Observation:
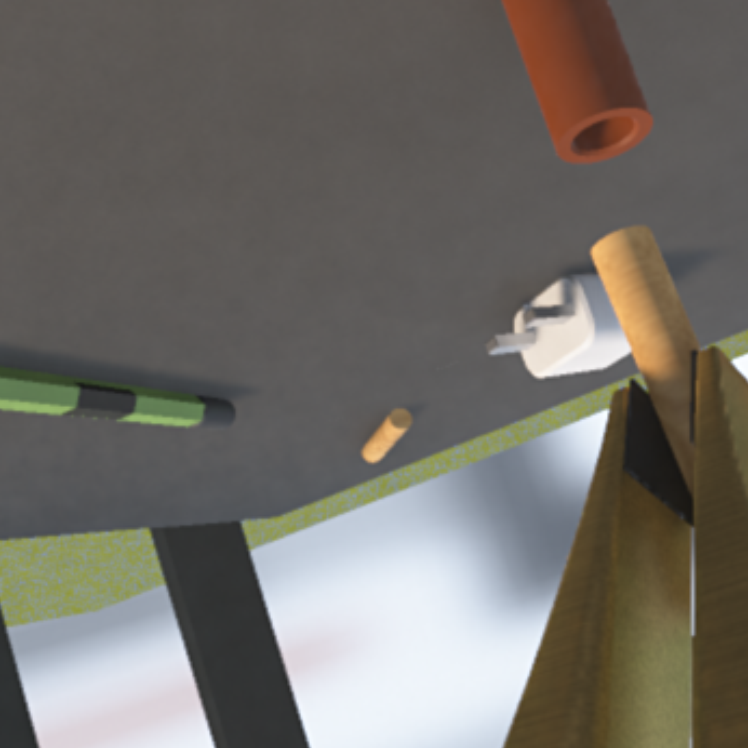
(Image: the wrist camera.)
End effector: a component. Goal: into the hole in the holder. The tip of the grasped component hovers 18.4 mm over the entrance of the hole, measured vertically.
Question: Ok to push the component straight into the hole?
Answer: No. Tilt the component's back end 3 degrees to the left, pivoting on its leading end. Move the component 3.1 mm to the right and 6.3 mm away from the viewer. Then slide it straight in.
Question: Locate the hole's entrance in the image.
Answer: (605, 137)
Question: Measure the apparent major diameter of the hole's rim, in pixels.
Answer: 64 px
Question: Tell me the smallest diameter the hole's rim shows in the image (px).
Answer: 29 px
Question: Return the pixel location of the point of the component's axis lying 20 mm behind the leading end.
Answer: (674, 369)
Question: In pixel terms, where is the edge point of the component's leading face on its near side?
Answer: (616, 231)
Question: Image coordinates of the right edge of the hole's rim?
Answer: (635, 125)
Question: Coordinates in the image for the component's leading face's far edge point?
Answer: (625, 252)
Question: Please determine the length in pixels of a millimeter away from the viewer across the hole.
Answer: 3.0
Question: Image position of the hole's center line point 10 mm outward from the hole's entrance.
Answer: (627, 197)
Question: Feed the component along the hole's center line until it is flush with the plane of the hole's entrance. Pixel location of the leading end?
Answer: (578, 125)
